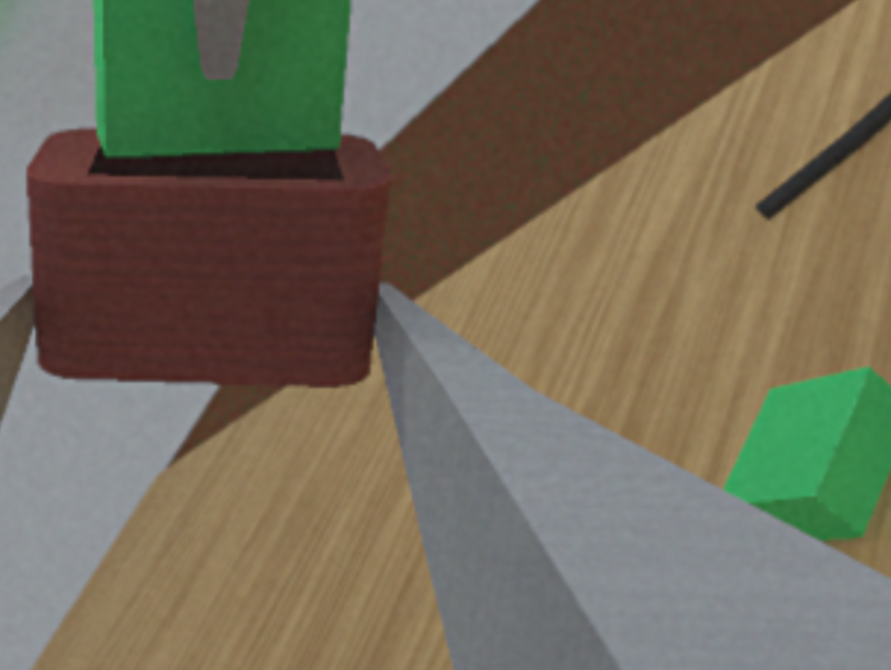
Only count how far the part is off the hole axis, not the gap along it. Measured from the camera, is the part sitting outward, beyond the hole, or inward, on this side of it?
Outward
